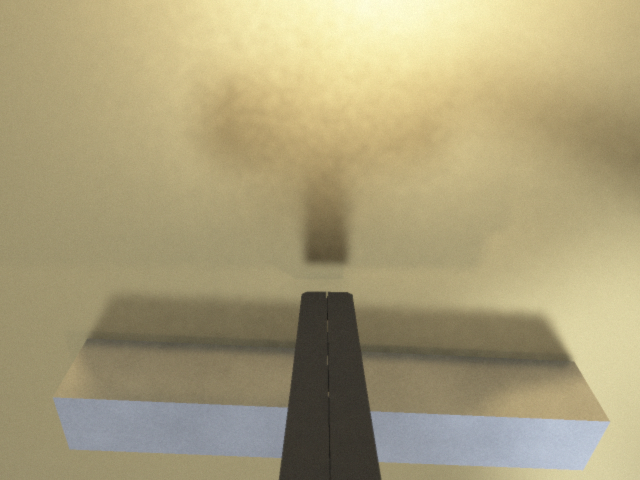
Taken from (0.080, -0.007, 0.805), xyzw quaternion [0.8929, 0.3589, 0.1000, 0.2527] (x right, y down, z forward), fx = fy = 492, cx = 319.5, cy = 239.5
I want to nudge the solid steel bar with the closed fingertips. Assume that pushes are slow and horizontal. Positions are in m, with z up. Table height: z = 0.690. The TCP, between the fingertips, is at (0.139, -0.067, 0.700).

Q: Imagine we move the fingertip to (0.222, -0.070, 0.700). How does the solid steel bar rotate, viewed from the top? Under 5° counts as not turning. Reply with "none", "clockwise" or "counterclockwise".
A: clockwise
